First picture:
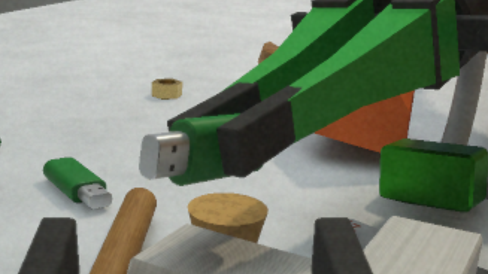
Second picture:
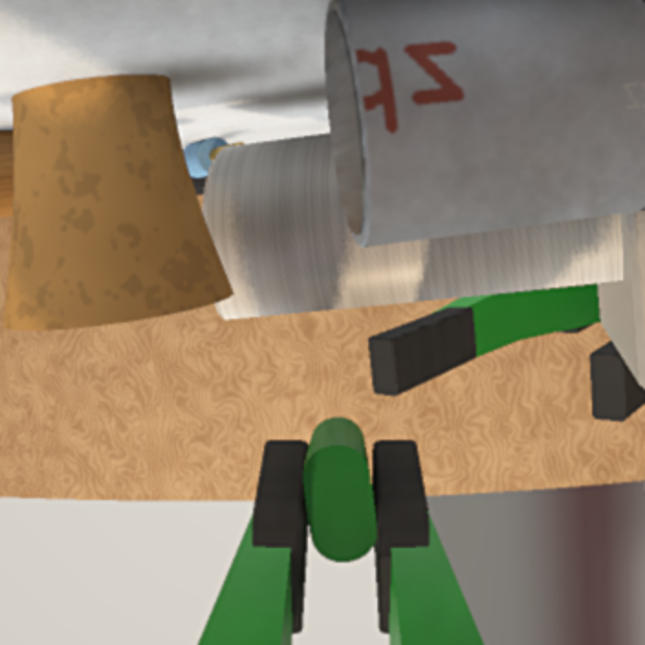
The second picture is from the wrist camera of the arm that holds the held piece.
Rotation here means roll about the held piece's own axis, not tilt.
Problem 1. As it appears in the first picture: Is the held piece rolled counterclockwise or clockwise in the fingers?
Clockwise
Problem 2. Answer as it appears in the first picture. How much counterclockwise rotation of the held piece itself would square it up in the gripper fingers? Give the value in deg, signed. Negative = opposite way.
7
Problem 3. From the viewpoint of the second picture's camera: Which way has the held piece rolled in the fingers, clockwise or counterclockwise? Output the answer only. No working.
Counterclockwise
